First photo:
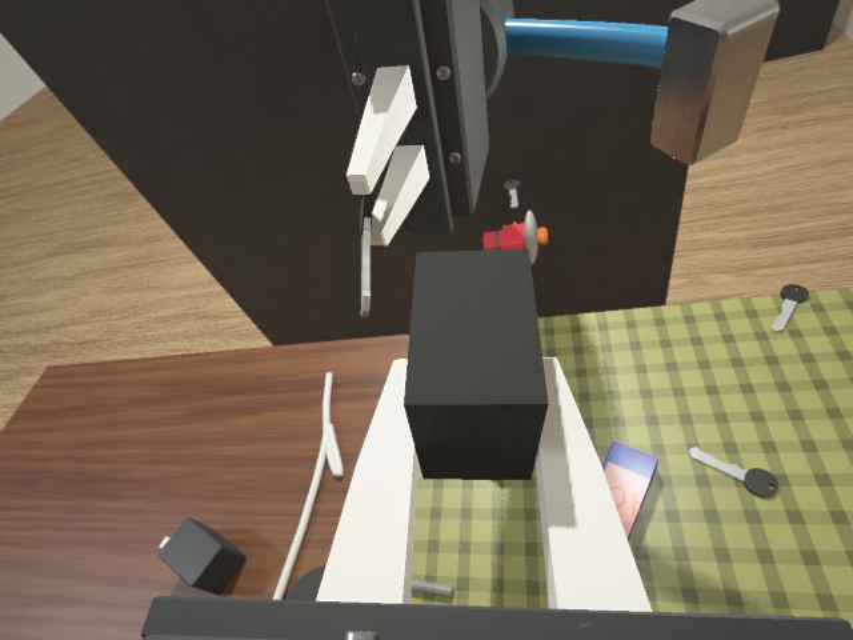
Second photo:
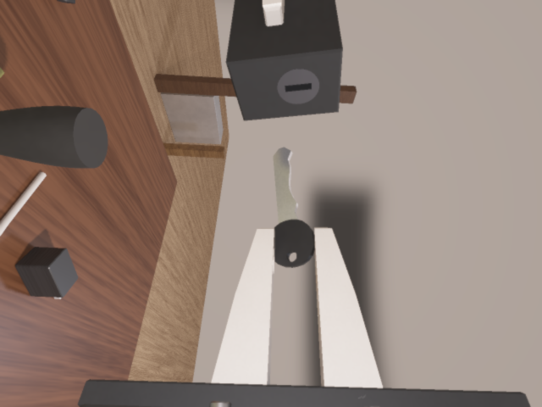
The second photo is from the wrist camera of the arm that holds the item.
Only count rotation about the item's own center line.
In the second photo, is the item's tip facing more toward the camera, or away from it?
Away
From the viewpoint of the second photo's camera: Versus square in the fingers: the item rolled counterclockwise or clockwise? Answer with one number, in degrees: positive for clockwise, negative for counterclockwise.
-20
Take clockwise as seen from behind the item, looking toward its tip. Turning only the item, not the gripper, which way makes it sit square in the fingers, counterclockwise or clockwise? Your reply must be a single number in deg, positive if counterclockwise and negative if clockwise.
-20
